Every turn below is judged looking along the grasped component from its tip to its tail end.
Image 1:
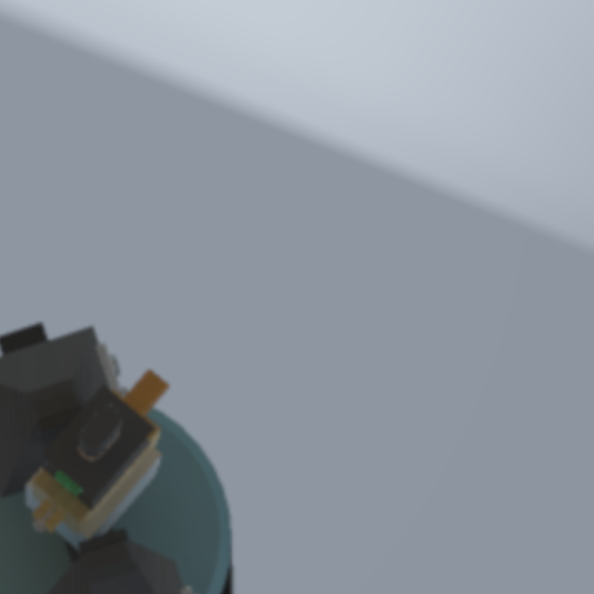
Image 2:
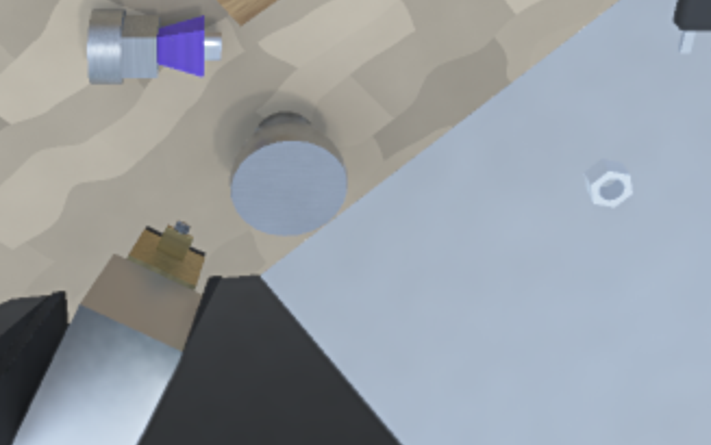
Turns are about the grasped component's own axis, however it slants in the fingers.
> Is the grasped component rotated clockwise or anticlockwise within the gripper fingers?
Anticlockwise
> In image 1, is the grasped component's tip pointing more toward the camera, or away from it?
Toward
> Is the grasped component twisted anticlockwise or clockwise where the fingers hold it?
Anticlockwise
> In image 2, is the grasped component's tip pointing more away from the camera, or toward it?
Away
